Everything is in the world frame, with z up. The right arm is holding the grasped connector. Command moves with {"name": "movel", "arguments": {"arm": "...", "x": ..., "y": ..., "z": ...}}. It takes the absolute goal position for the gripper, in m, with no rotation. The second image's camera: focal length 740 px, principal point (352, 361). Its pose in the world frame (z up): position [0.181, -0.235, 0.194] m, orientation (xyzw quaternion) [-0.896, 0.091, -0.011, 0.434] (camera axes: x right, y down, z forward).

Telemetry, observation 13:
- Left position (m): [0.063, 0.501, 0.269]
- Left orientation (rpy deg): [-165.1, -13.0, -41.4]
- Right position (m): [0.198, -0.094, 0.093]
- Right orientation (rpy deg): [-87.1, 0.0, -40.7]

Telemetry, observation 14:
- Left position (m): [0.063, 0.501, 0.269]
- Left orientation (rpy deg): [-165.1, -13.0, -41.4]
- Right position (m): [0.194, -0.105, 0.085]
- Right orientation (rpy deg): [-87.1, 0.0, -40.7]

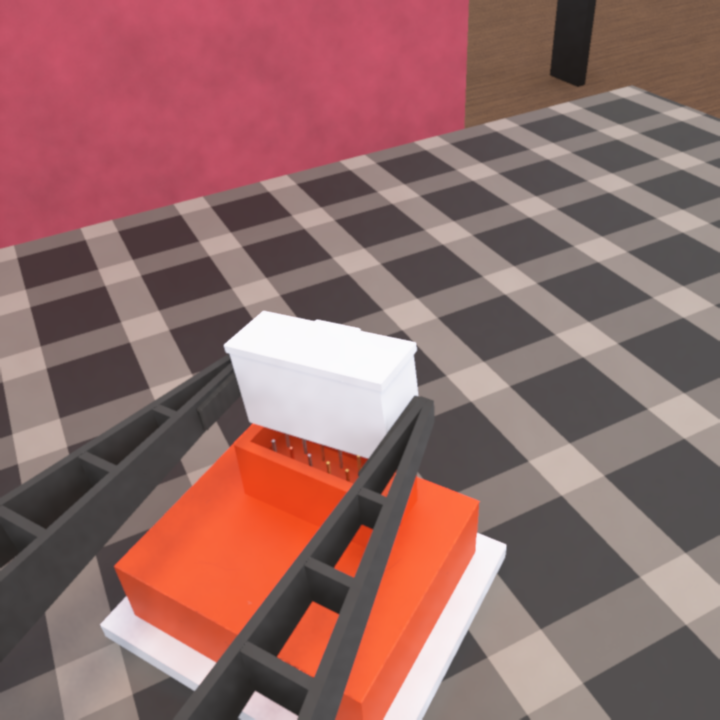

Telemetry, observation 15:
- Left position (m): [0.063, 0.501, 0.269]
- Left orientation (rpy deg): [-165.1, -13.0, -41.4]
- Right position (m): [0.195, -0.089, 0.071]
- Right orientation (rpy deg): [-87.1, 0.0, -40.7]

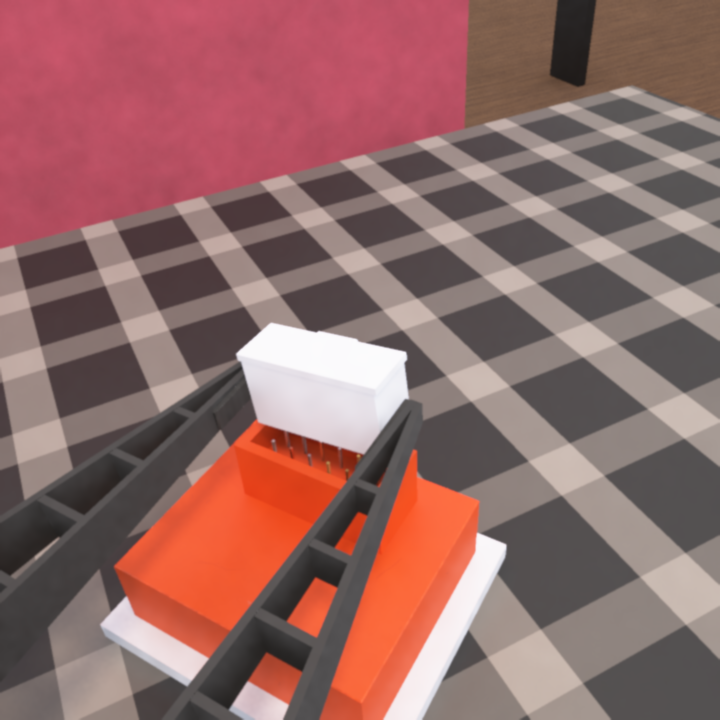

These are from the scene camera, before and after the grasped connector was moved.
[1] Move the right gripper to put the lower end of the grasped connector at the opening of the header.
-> {"name": "movel", "arguments": {"arm": "right", "x": 0.192, "y": -0.088, "z": 0.062}}
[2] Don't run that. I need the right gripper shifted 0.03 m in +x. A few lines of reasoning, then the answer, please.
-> Now at [0.195, -0.089, 0.071]
Move by [0.030, 0.000, 0.000]
x: 0.195 + 0.030 = 0.225
y: -0.089 + 0.000 = -0.089
z: 0.071 + 0.000 = 0.071
So: {"name": "movel", "arguments": {"arm": "right", "x": 0.225, "y": -0.089, "z": 0.071}}
